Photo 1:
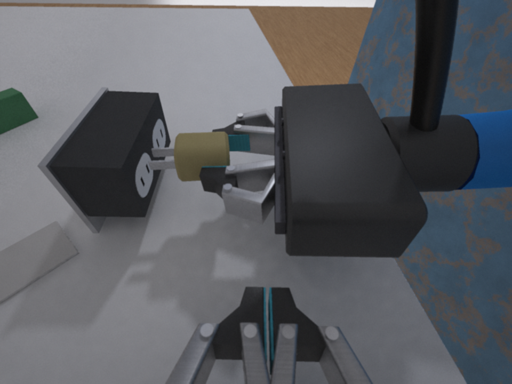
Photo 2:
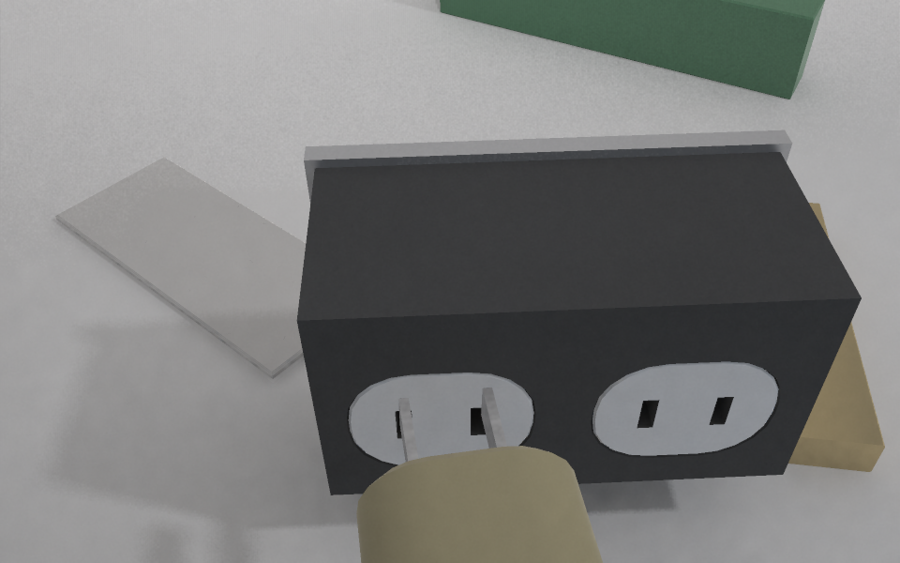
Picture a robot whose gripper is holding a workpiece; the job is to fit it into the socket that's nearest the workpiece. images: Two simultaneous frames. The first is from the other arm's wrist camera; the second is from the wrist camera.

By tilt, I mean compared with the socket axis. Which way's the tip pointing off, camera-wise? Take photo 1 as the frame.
Toward the camera.

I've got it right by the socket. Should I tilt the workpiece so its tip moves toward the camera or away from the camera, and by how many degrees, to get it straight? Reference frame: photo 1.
Tip away from the camera, 5°

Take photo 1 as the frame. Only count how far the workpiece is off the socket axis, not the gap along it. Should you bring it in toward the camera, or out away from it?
Out away from it

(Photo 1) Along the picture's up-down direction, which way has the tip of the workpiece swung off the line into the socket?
Downward

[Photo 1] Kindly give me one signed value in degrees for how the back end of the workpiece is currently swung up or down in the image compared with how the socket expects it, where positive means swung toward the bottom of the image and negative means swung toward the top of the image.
-4°

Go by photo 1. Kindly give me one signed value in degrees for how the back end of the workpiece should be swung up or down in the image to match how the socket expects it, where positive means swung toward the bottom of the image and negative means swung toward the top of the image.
+4°

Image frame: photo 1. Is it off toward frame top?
Yes
